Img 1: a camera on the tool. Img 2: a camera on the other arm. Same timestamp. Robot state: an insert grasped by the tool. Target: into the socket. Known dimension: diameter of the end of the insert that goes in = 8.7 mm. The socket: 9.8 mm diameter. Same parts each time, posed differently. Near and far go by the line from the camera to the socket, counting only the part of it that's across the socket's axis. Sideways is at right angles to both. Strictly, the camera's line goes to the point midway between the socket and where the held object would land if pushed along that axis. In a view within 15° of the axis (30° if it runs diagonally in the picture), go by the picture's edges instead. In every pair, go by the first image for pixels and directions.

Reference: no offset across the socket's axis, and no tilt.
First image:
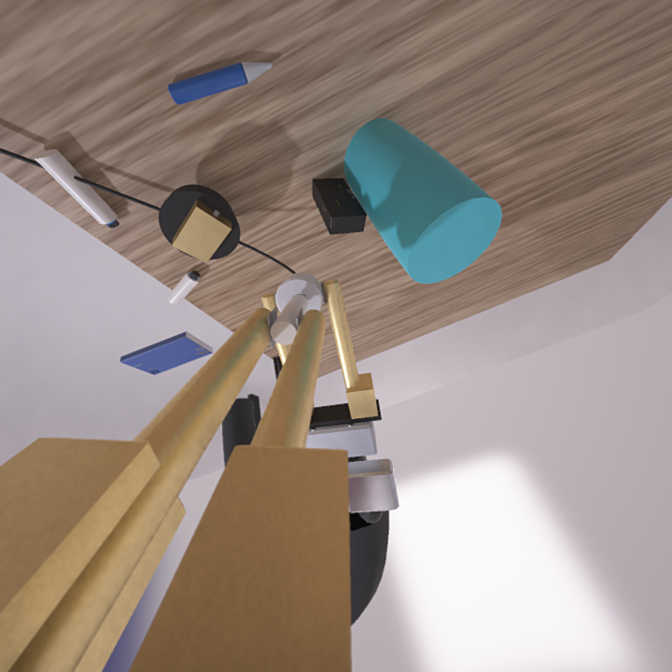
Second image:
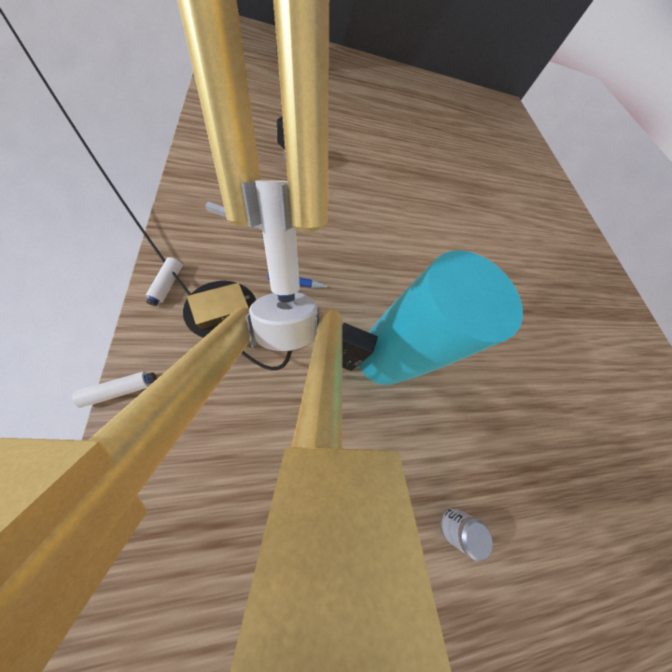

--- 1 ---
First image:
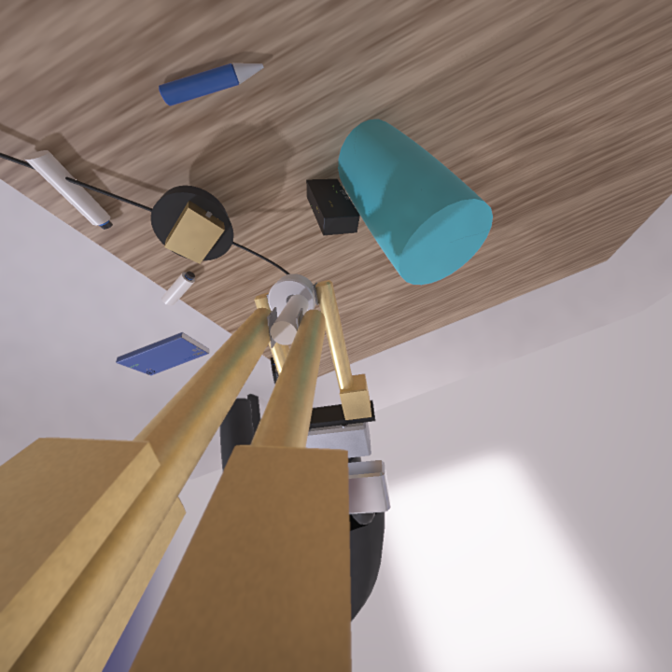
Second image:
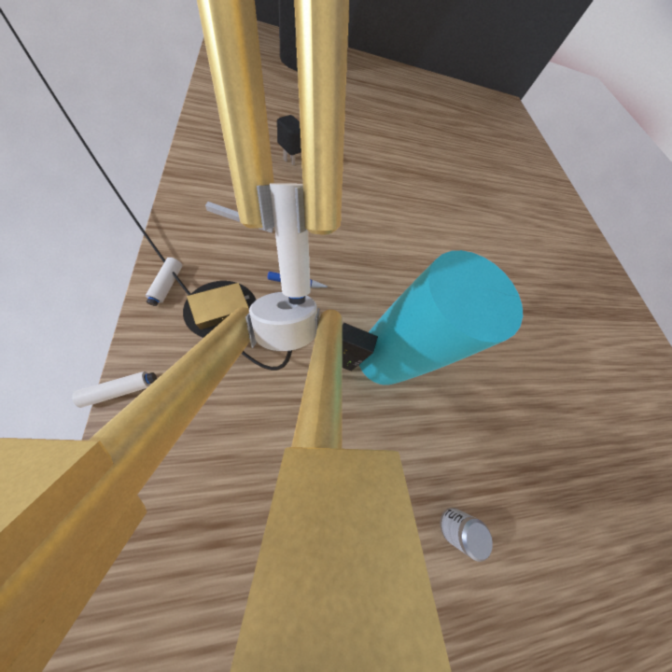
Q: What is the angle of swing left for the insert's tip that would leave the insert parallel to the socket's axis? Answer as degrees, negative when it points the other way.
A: 0

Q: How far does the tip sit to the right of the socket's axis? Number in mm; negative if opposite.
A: 4

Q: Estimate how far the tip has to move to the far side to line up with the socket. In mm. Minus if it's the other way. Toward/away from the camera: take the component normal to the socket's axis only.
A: 3

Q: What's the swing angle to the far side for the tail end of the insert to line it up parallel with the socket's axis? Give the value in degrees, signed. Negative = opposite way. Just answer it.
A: 0

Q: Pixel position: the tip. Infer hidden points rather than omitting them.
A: [300, 301]

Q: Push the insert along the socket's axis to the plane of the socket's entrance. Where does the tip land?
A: [300, 300]

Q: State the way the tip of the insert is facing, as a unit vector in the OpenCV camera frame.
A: [0.03, -0.46, 0.89]
